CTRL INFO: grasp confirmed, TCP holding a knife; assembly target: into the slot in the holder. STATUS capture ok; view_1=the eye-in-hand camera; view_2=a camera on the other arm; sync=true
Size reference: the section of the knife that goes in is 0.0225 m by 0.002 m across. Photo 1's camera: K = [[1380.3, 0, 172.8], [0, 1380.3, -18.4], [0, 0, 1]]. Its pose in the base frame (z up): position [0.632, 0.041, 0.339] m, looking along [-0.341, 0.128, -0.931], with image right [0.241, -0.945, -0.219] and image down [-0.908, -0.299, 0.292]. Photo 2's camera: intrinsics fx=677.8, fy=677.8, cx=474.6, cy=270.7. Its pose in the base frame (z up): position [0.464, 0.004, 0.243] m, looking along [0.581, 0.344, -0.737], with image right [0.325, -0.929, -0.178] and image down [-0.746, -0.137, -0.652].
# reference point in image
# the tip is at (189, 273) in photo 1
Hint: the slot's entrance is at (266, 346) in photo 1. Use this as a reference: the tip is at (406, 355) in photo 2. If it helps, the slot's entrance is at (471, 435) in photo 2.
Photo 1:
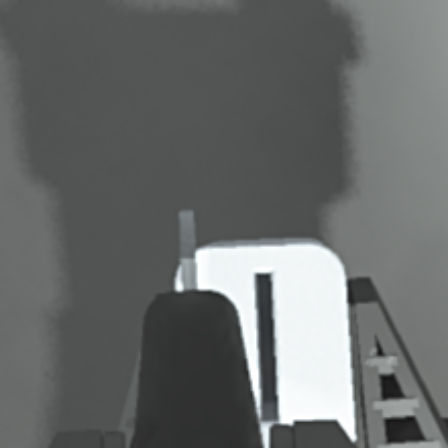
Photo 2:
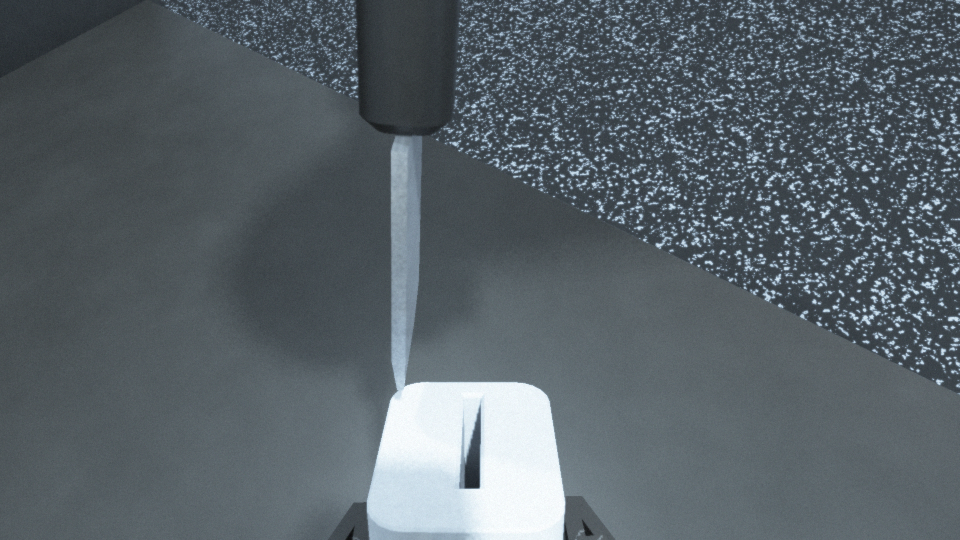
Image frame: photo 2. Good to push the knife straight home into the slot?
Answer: No. Tilt the knife's back end 3 degrees left and 11 degrees farther from the camera, pivoting on its tip. Shift the knife 10.2 mm right and 13.1 mm closer to the camera. Then slide it straight in.
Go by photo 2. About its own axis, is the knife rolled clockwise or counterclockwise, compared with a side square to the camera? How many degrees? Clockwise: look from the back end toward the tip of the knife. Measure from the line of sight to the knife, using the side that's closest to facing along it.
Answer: clockwise, 6 degrees
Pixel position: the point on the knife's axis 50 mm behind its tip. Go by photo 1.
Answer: (194, 366)
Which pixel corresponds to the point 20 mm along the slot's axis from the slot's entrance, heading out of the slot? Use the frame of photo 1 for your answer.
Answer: (264, 359)
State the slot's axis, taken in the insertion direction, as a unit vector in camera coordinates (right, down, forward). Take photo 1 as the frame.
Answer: [0.08, 0.16, 0.98]
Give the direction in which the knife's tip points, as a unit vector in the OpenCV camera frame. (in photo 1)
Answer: [0.00, -0.01, 1.00]
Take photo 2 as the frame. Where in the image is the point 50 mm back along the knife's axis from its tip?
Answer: (409, 59)
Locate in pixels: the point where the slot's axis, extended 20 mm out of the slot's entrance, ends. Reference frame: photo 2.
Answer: (470, 321)
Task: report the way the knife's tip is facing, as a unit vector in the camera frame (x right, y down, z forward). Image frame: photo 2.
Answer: [-0.06, 0.84, 0.54]
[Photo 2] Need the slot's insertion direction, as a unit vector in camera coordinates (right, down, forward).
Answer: [0.01, 0.92, 0.38]
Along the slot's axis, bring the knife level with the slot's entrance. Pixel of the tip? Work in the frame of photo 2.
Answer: (407, 392)
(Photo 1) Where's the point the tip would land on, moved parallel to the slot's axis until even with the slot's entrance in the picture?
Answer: (192, 271)
